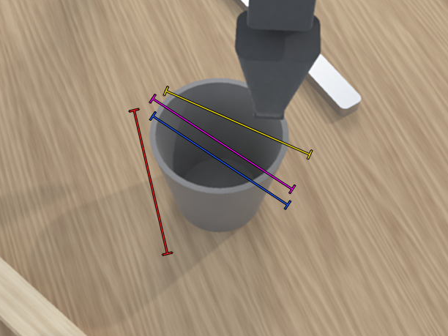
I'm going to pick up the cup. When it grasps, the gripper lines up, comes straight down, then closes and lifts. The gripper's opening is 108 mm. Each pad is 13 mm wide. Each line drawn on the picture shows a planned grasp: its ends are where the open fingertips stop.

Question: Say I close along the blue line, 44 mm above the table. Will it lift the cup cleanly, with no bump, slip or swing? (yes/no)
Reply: yes
